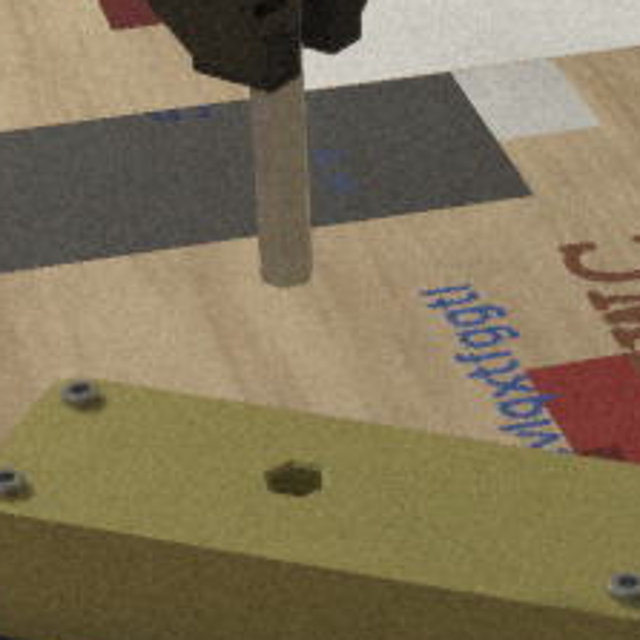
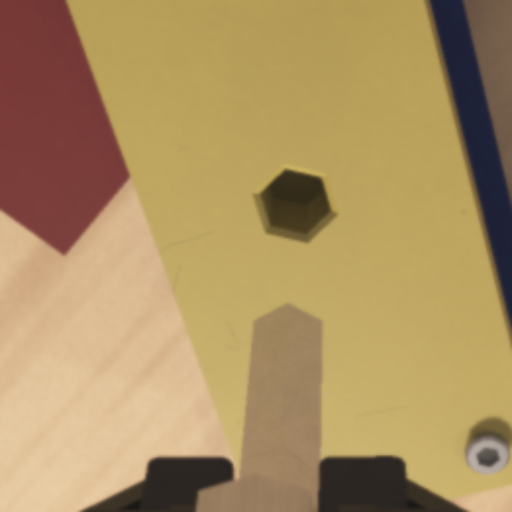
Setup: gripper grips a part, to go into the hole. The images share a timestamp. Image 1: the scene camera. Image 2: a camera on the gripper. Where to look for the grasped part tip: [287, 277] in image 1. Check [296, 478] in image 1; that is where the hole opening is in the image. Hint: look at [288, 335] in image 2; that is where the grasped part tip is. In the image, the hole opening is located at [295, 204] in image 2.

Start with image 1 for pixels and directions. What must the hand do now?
Twist the part 15 degrees counterclockwise, as seen from its rear end. Then guide it straight in.
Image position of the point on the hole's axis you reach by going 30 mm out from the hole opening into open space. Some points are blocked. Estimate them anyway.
[286, 275]
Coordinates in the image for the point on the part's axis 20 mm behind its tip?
[279, 133]
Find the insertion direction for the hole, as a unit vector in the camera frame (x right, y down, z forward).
[-0.01, 0.87, 0.49]
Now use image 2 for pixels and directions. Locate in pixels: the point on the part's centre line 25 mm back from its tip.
[280, 486]
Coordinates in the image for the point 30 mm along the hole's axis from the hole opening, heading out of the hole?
[288, 337]
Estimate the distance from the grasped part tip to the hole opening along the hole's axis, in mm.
29.8 mm
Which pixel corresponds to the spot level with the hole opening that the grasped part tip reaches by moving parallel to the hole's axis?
[295, 203]
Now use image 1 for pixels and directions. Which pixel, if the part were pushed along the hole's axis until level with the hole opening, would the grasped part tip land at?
[297, 478]
